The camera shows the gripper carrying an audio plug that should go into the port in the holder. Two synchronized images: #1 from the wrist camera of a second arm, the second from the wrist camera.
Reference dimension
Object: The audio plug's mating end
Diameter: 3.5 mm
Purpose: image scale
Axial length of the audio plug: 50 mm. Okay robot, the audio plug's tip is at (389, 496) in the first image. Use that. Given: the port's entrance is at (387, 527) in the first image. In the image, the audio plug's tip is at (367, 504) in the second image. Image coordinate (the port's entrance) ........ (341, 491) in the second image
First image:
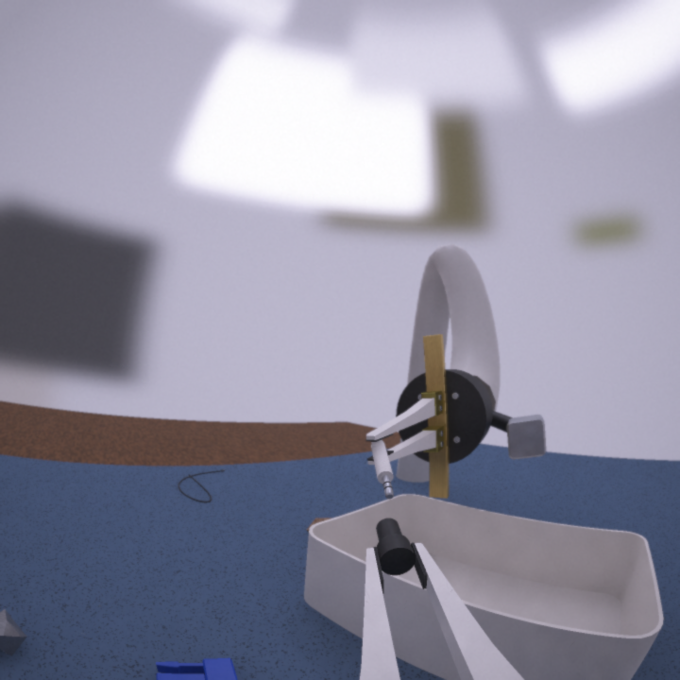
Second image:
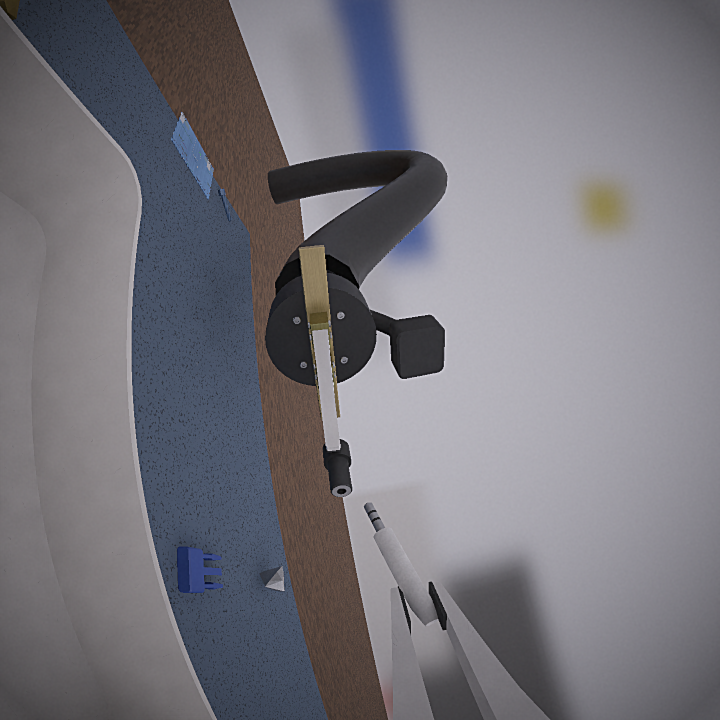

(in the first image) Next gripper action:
Tilt the audio plug's tail end 4 degrees left and 12 degrees to the far side, pivoting on its tip. Move the audio plug 4.7 mm left and 7.8 mm to the far side. Then guide it straight in.
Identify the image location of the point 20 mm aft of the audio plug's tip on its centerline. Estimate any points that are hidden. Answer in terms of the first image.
(383, 470)
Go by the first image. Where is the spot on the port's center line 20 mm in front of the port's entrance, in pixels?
(380, 505)
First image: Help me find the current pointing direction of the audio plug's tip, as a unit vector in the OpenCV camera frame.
[0.01, 0.19, -0.98]
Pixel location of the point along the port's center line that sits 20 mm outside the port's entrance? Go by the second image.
(347, 534)
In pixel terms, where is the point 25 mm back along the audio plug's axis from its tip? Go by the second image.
(396, 558)
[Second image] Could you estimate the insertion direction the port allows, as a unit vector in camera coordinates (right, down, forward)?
[-0.14, -0.52, 0.84]
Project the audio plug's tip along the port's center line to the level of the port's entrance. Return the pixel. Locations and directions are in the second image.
(363, 484)
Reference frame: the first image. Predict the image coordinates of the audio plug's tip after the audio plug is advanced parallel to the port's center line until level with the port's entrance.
(393, 507)
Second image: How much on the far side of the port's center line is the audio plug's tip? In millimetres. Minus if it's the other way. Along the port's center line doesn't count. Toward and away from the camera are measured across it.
-2.2
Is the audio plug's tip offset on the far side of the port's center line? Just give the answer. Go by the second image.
No
